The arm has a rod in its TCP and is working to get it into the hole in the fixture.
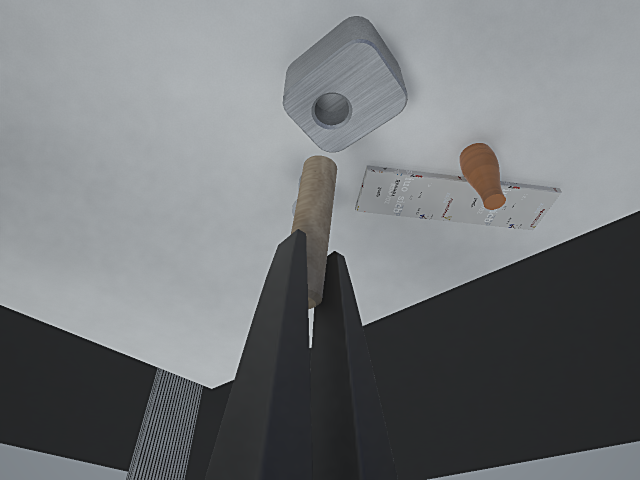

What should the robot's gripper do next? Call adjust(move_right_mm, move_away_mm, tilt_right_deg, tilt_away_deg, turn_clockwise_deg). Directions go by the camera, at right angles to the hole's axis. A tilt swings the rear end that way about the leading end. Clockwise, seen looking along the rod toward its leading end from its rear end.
adjust(5.6, -10.0, 6, -8, 0)

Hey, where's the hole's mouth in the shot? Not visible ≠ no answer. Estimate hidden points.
[331, 111]

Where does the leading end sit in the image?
[320, 164]

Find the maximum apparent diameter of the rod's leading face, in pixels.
25 px

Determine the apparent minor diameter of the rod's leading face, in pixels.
18 px

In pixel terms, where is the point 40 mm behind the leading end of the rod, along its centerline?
[310, 235]

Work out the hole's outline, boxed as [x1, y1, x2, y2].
[314, 95, 349, 126]

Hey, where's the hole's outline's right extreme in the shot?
[349, 111]

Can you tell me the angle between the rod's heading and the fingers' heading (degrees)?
9.8°

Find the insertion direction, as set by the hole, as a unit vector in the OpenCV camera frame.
[0.00, -0.74, 0.68]

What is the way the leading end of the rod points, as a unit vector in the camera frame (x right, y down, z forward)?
[0.11, -0.82, 0.57]

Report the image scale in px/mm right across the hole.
2.1

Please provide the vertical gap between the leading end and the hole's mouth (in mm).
28.9 mm

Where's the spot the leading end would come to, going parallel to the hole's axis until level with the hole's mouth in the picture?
[320, 129]
